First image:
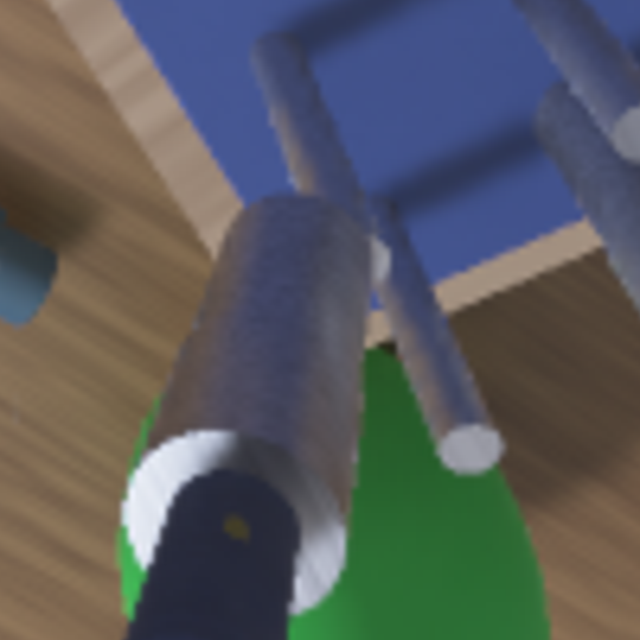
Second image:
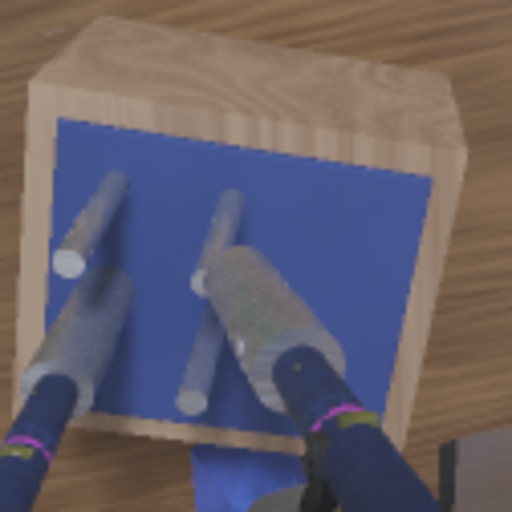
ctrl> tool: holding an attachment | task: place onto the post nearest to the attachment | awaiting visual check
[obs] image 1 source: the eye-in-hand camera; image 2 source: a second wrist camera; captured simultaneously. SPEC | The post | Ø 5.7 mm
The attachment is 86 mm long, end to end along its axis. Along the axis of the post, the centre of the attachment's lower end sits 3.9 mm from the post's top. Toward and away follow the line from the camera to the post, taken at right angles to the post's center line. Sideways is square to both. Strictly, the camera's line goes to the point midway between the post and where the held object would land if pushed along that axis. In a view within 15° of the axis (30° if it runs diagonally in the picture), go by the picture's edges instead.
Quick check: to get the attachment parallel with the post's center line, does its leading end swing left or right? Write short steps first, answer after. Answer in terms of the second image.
Leading end at (239, 279)
50 mm back along its center line: (317, 398)
If it were straight, that would be at (197, 447)
The difference has a component of 102.2 px right
At about 7.5 px/mm, that's 102.2 / 7.5 = 13.6 mm
Its tail end leans asin(13.6 / 50) = 16° that way, so its leading end points left
Answer: Right
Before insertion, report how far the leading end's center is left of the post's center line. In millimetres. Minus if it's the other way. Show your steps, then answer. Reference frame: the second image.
Leading end at (239, 279), post at (206, 283)
Gap along the axis ≈ 3.9 mm
Pushed straight on, it lands at (241, 269)
Its miss has a component of 29.6 px right
Scale that way ≈ 5.62 px/mm
Offset = 29.6 / 5.62 = 5.3 mm
Answer: -5.3
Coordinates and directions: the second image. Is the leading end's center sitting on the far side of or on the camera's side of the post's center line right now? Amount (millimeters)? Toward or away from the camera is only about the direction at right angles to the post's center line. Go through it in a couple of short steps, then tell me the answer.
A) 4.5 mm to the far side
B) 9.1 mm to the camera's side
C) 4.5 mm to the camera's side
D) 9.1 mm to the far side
The second image: leading end at (239, 279), post at (206, 283)
The first image: leading end at (297, 260), post at (357, 262)
Let g be the gap along the axis, d the offset away from the second image's camera, and s the offset to the right in the second image
s ≈ 5.3 mm
In the second image it looks -2.2 mm out along the axis: 0.47 g + 0.88 d - 0.03 s = -2.2
In the first image it looks -1.7 mm out along the axis: 0.61 g - 0.01 d - 0.79 s = -1.7
Solving: g = 4.0 mm, d = -4.5 mm
Answer: C
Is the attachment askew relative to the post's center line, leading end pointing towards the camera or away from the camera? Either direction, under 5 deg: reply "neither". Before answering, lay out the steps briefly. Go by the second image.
Leading end at (239, 279)
50 mm back along its center line: (317, 398)
If it were straight, that would be at (197, 447)
The difference has a component of 61.9 px towards the camera
At about 6.27 px/mm, that's 61.9 / 6.27 = 9.9 mm
Its tail end leans asin(9.9 / 50) = 11° that way, so its leading end points away from the camera
Answer: Away
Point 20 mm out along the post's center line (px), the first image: (417, 415)
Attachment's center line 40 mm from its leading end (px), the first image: (235, 520)
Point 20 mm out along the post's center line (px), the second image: (189, 338)
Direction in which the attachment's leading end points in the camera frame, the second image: [-0.38, -0.27, 0.89]
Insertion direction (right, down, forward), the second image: [-0.06, -0.39, 0.92]
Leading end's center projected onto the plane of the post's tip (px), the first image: (288, 234)
